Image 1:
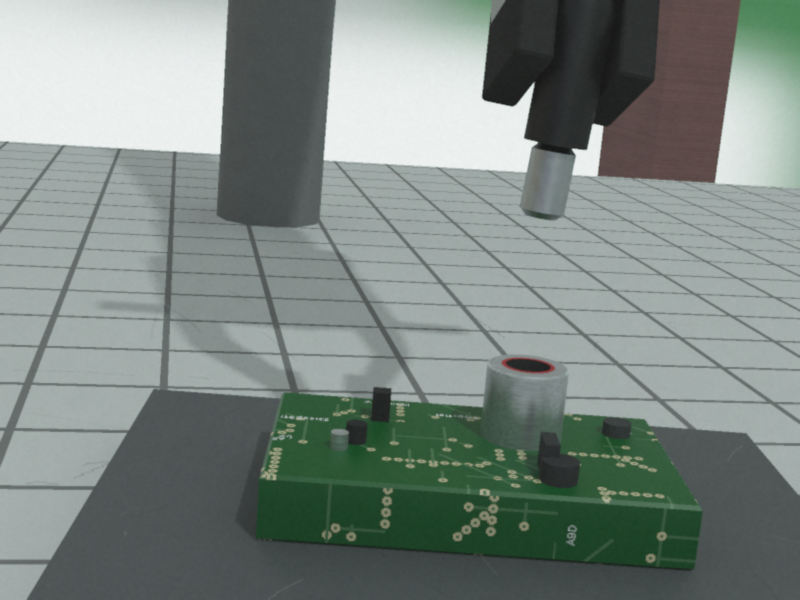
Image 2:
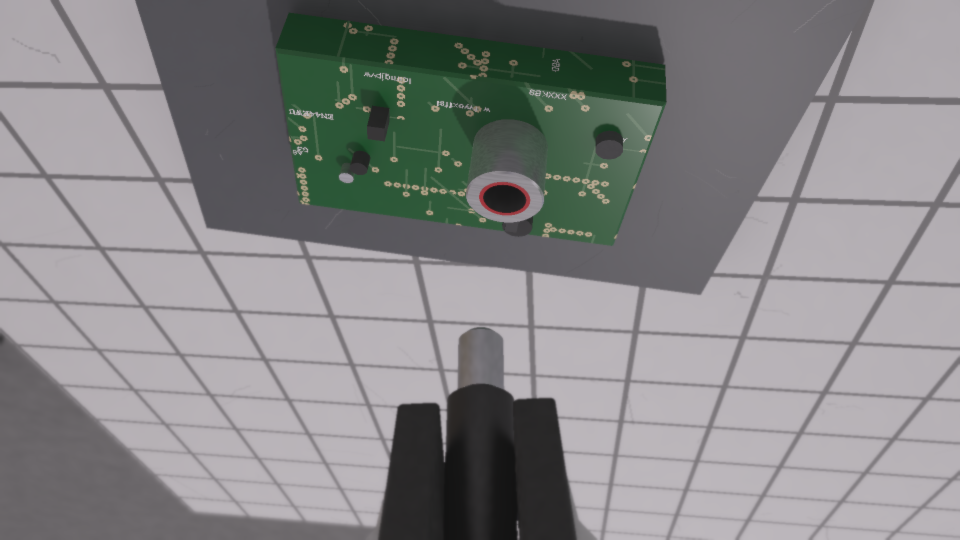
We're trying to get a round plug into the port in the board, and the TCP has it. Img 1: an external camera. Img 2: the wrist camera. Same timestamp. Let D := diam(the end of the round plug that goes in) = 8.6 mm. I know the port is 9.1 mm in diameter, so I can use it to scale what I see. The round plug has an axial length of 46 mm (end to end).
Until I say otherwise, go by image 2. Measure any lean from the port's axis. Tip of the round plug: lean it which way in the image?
Right
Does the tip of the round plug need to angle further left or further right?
Further right
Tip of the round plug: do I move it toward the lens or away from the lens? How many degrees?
Toward the lens, 2°
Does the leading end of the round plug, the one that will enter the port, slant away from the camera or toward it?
away
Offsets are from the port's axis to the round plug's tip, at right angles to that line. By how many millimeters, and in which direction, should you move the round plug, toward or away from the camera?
4 mm toward the camera
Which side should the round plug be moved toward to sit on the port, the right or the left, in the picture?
right
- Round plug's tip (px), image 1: (540, 217)
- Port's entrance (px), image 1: (528, 365)
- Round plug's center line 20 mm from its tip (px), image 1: (561, 112)
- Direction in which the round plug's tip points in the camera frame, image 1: [-0.18, 0.97, 0.19]
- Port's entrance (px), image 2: (504, 199)
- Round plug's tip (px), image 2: (480, 335)
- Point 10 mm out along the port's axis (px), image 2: (500, 237)
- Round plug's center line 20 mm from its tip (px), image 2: (480, 431)
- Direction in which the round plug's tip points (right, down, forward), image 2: [0.00, -0.80, 0.60]
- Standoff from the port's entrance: 31 mm
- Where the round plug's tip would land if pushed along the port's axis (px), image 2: (495, 211)
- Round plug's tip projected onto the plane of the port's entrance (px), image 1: (523, 371)
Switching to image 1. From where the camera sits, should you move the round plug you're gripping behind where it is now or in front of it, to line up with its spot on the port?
Behind
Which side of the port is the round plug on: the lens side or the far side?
the lens side
